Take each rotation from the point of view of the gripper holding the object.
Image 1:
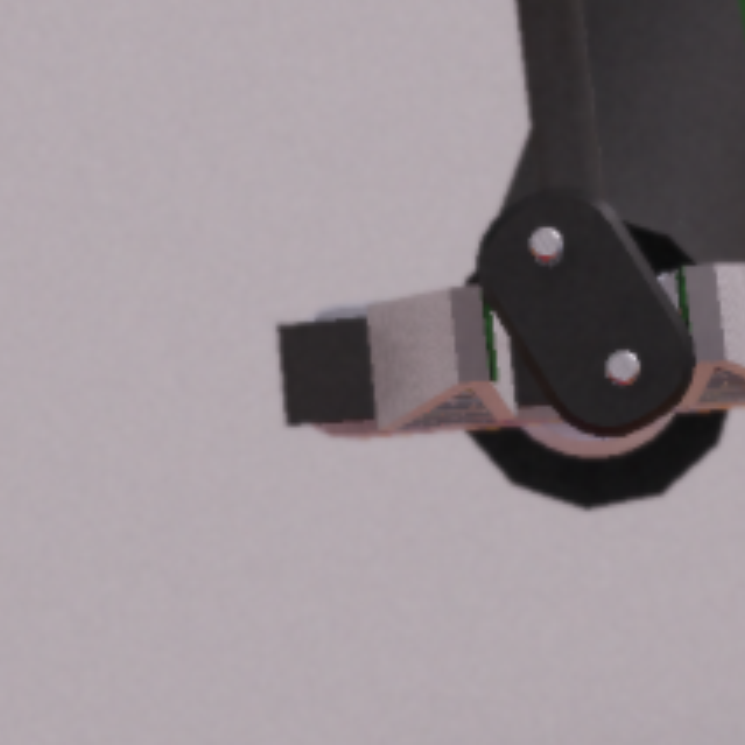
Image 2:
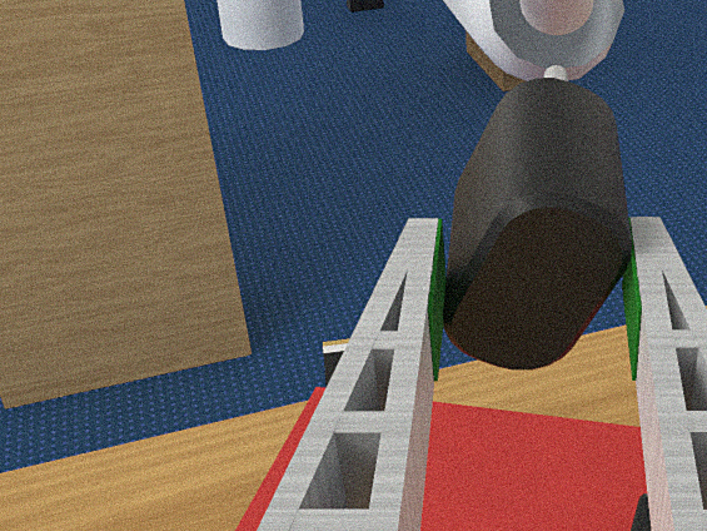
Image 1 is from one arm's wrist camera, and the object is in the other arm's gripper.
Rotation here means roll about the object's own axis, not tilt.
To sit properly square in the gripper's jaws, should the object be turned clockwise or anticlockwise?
Anticlockwise
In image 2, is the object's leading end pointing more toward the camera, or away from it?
Away
